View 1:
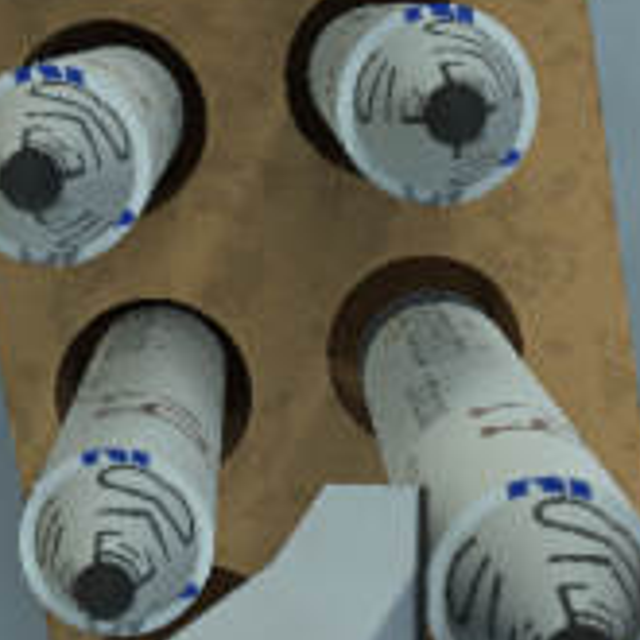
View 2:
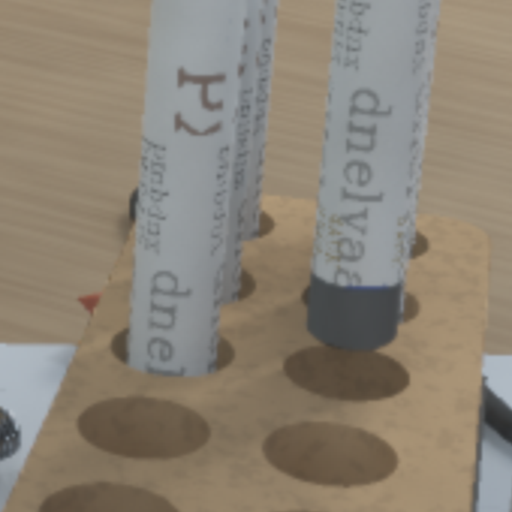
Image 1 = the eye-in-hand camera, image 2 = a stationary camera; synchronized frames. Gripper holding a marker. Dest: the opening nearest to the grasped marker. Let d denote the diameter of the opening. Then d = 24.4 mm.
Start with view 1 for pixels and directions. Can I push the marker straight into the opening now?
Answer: Yes. It's lined up and straight, so push it straight in.
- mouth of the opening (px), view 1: [425, 353]
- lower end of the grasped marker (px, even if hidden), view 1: [430, 359]
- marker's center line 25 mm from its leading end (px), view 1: [447, 394]
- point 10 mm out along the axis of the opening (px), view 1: [431, 366]
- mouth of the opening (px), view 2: [346, 372]
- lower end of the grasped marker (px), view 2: [351, 333]
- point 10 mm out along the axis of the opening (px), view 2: [351, 325]
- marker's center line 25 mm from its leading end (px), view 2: [363, 213]
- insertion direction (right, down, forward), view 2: [-0.05, 0.94, 0.34]
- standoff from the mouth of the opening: 8.0 mm
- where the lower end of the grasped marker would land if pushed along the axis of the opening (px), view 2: [347, 371]
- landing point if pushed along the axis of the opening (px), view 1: [425, 349]
